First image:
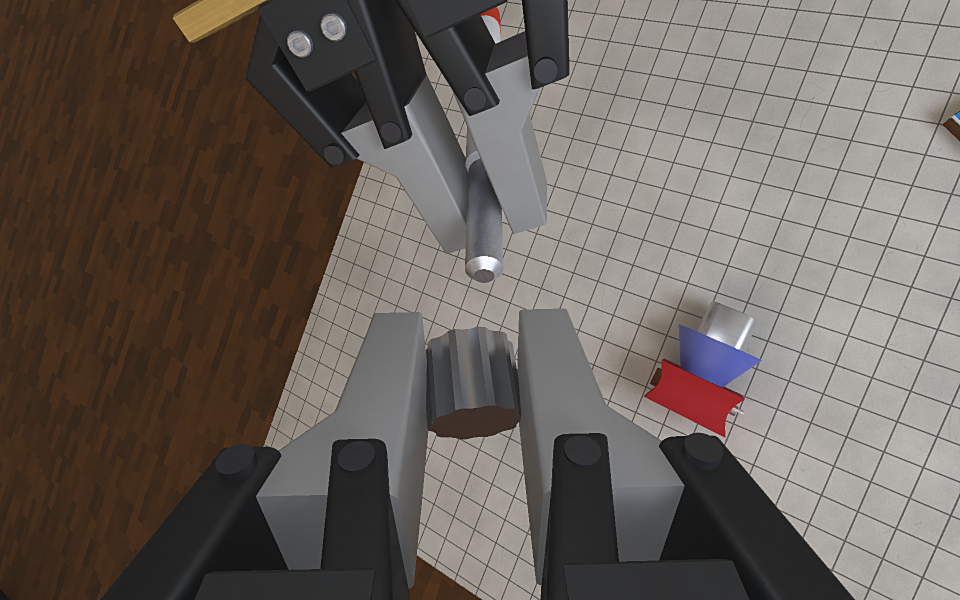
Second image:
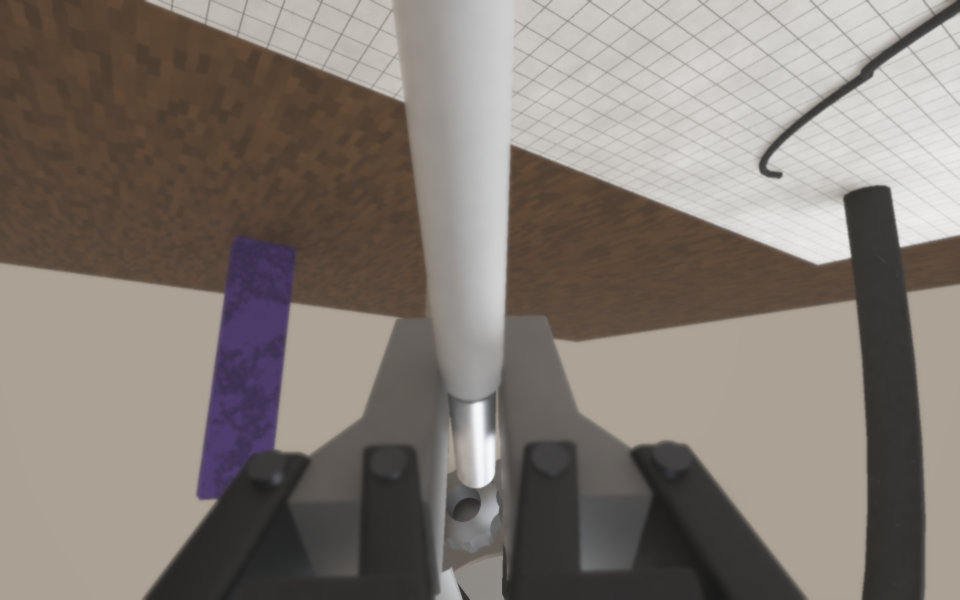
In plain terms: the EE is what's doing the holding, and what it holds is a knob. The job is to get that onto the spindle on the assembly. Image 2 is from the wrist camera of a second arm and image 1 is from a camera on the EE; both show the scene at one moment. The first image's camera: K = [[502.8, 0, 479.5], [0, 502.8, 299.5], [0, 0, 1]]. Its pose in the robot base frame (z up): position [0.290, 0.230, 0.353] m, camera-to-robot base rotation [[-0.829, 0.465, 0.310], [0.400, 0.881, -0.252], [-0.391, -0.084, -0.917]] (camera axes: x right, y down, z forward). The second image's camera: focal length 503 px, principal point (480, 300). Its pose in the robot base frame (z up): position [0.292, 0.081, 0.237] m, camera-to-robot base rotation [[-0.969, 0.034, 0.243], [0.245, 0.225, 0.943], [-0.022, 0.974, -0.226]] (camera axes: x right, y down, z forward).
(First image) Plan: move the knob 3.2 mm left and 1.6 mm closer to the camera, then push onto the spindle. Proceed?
Not yet. That move goes the wrong way. Tilt the knob's tail end 7.2° left and 5.1° closer to the camera, pivoting on its leading end. Move the knob 3.2 mm right and 1.6 mm closer to the camera. Then slide it straight on.

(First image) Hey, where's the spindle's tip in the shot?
(484, 276)

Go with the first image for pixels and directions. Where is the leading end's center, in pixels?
(467, 349)

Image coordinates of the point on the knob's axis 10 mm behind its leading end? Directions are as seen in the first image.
(473, 394)

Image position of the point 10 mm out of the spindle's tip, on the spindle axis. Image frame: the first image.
(483, 312)

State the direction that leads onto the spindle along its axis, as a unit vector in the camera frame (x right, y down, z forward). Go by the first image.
[0.01, -0.79, 0.61]

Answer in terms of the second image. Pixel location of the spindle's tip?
(475, 472)

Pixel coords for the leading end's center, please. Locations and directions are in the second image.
(463, 502)

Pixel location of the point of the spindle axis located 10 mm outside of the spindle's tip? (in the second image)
(476, 490)

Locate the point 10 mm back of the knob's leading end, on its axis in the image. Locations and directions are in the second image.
(467, 511)

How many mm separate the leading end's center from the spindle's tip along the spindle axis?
18.3 mm

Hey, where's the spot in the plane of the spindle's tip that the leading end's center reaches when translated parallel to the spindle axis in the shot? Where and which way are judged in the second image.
(460, 472)

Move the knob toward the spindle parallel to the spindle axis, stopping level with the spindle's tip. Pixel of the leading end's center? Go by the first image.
(469, 280)

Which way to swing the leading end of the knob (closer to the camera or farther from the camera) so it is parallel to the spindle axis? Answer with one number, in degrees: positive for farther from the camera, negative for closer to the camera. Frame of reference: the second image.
7.3

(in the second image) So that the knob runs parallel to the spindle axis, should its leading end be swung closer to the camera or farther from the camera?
Farther
